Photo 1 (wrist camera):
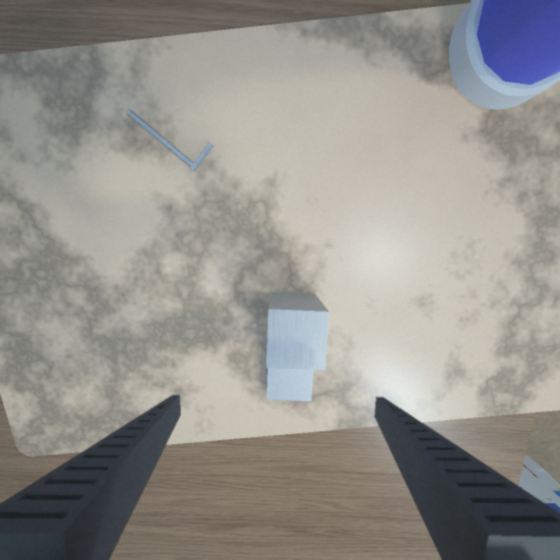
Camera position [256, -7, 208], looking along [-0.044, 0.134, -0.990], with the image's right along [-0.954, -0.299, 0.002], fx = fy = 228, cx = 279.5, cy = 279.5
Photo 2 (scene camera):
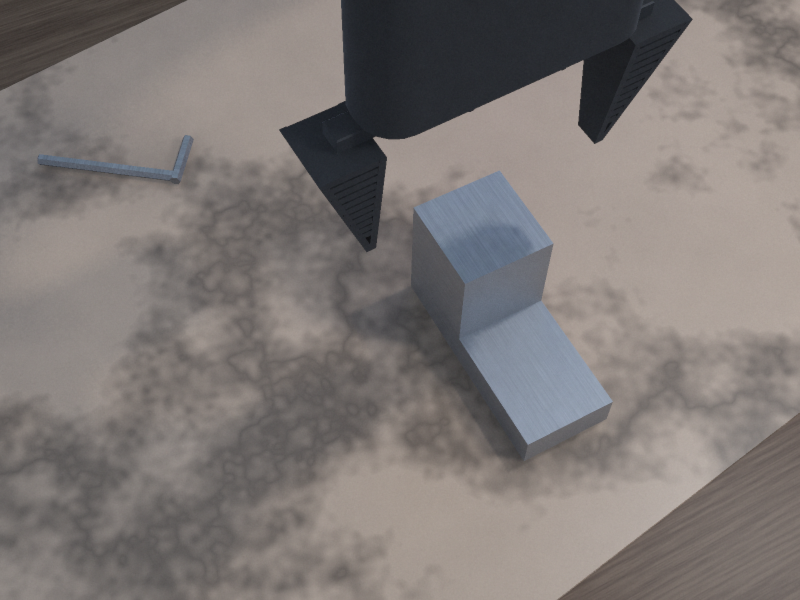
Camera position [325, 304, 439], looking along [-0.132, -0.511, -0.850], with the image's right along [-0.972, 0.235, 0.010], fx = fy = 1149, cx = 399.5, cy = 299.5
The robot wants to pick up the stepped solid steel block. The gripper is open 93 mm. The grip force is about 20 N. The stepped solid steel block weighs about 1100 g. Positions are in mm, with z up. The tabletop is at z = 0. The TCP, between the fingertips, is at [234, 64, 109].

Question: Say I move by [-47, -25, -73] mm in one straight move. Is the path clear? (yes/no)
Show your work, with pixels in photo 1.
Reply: Path of the gripper's tip: [277, 405] to [344, 330]
Height above the table: 109 mm to 36 mm
After 68 mm, a finger hits the stepped solid steel block at [267, 353].
Answer: no

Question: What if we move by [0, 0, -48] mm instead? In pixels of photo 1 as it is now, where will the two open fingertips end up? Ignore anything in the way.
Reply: [210, 357] and [346, 358]

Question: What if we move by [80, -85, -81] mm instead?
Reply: [151, 207] and [272, 208]
